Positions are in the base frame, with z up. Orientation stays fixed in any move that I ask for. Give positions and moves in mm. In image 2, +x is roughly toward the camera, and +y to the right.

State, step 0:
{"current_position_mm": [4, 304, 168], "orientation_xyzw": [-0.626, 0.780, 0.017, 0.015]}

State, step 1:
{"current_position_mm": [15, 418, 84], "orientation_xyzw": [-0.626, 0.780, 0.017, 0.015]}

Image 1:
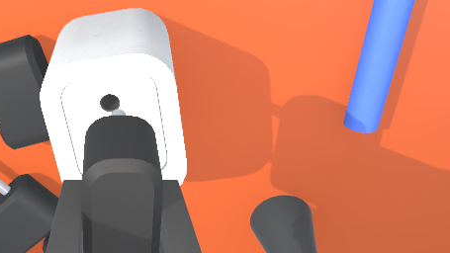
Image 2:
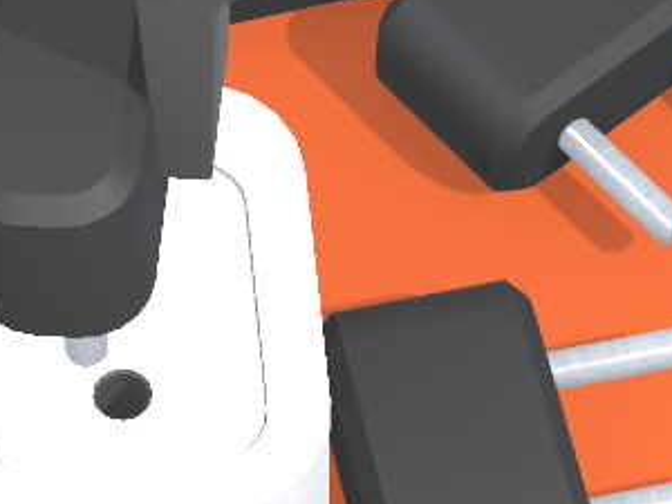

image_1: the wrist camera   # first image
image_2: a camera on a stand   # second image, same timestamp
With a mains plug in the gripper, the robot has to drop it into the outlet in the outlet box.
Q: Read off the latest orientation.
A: [-0.626, 0.780, 0.017, 0.015]
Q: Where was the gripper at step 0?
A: [4, 304, 168]
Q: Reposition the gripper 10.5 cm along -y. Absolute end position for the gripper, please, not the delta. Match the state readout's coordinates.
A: [15, 313, 84]
